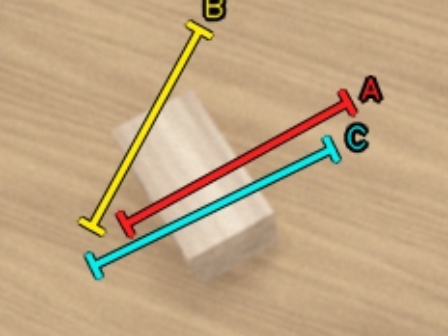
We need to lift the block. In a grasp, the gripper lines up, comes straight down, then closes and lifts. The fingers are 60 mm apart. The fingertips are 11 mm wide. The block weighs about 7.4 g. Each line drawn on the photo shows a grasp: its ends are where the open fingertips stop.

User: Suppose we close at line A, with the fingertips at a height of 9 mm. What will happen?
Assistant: It's held firmly, and lifts cleanly.
